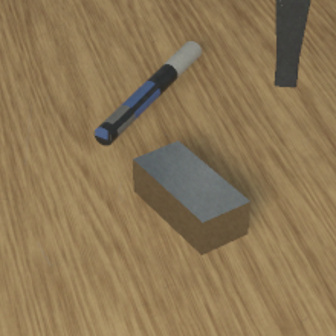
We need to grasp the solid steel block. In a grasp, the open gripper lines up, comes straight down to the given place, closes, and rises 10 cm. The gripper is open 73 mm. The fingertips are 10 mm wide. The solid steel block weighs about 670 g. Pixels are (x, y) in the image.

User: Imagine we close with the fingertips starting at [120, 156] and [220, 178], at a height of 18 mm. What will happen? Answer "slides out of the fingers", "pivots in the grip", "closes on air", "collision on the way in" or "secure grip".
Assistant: slides out of the fingers
